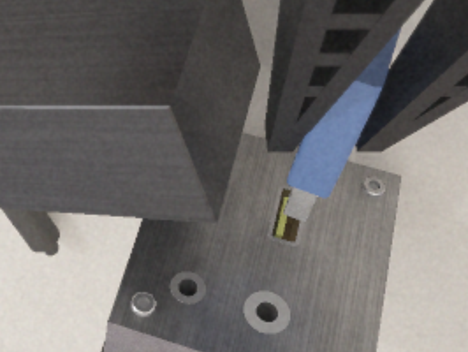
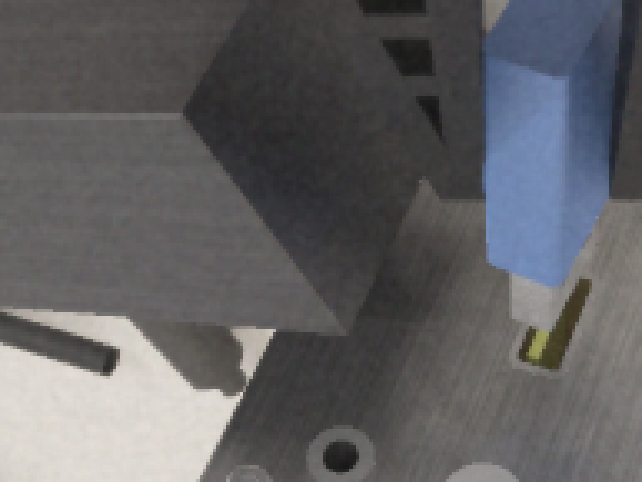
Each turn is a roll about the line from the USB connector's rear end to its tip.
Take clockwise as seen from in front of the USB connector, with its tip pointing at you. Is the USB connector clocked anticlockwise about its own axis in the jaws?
Yes

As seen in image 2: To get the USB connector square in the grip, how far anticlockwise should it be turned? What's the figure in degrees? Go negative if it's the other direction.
25

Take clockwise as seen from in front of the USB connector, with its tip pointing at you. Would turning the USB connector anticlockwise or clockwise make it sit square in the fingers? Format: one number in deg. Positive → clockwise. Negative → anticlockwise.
25

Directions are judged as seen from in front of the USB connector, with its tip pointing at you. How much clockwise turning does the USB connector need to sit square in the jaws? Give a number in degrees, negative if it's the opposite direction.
25
